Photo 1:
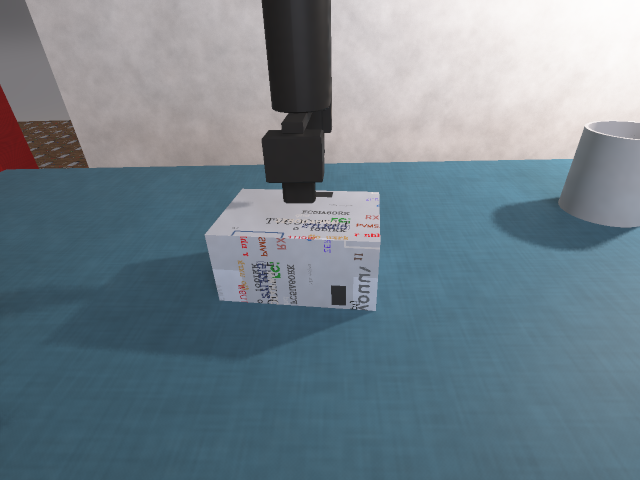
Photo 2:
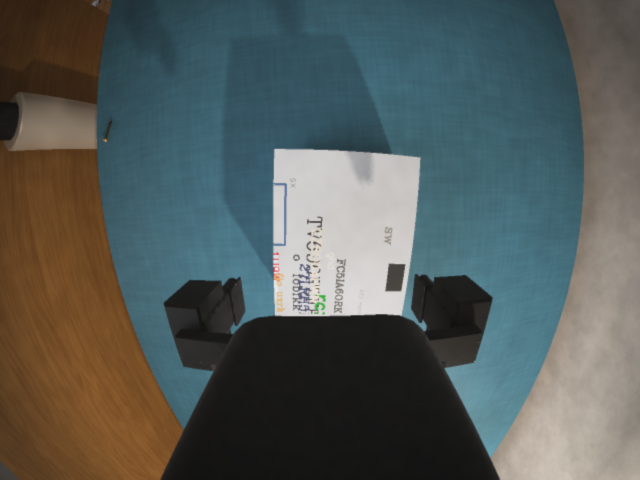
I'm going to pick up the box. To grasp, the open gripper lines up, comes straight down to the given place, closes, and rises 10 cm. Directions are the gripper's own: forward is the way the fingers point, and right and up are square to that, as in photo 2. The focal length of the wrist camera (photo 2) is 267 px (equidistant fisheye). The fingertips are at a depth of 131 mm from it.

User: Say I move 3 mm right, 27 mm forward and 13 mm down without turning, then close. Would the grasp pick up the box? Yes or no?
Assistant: No
